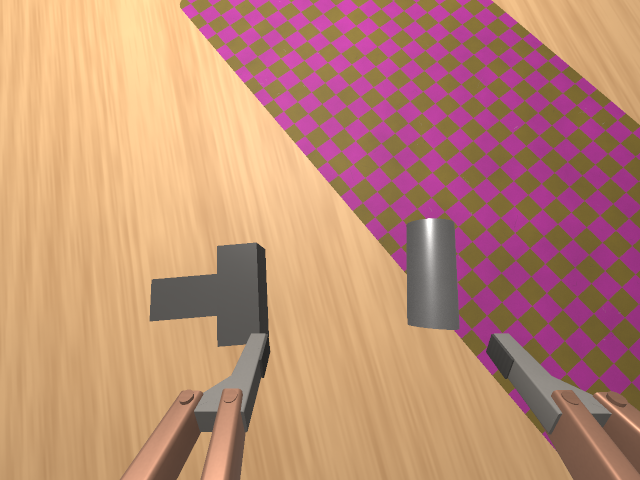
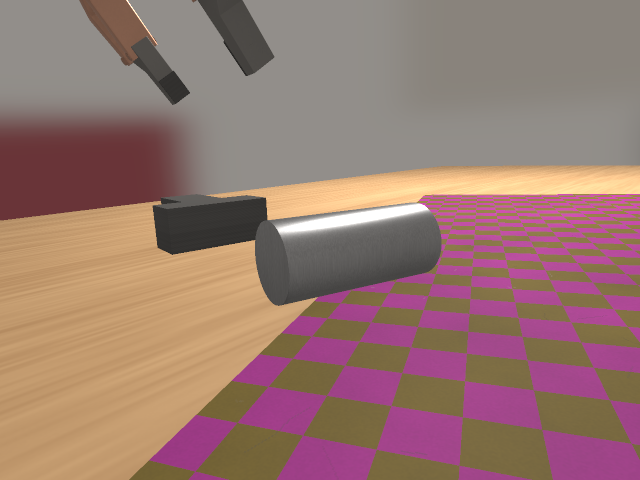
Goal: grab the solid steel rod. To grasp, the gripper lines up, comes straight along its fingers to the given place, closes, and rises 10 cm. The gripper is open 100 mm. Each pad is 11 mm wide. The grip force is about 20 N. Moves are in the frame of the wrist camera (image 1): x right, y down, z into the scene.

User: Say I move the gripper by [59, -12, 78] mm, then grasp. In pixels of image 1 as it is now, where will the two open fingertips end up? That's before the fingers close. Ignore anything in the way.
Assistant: [366, 287] and [499, 286]

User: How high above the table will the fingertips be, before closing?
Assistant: 19 mm

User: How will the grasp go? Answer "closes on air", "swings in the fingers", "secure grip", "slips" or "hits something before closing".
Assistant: secure grip

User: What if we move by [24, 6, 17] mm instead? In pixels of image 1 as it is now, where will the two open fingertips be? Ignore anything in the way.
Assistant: [321, 341] and [514, 341]
